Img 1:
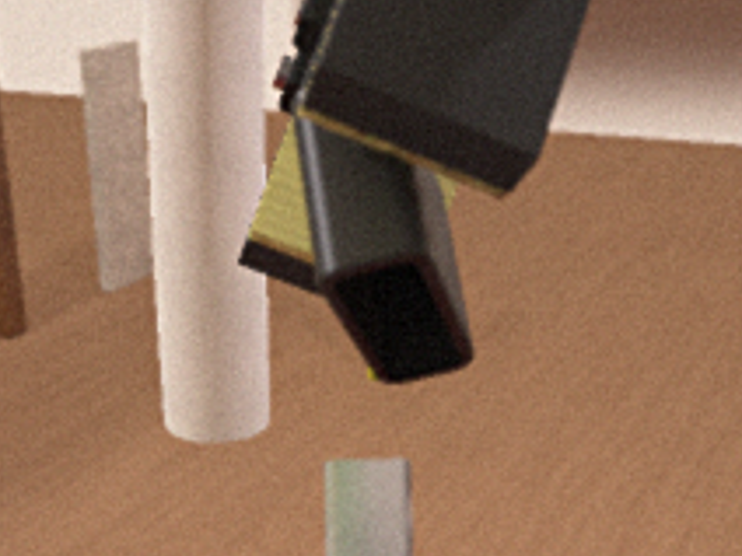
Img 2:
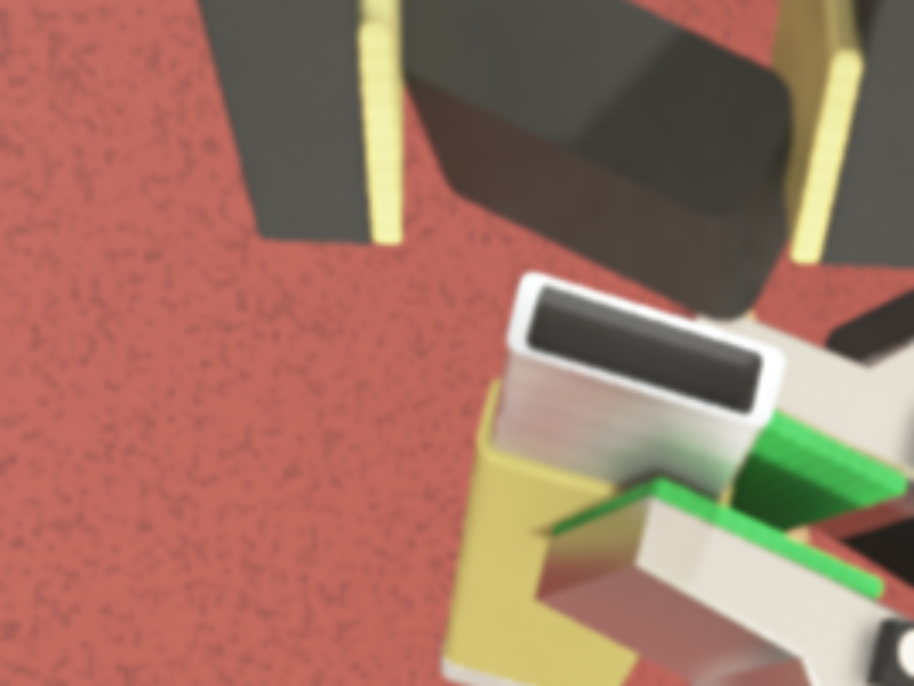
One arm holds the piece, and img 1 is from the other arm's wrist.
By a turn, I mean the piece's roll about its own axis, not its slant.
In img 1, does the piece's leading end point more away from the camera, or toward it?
Toward
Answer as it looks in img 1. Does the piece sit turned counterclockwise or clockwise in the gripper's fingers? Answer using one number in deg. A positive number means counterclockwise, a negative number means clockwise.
27
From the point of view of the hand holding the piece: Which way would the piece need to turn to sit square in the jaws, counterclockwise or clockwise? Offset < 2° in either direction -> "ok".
Counterclockwise
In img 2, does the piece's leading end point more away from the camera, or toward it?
Away
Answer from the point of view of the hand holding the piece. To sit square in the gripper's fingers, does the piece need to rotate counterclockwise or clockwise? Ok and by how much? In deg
Counterclockwise, 27°
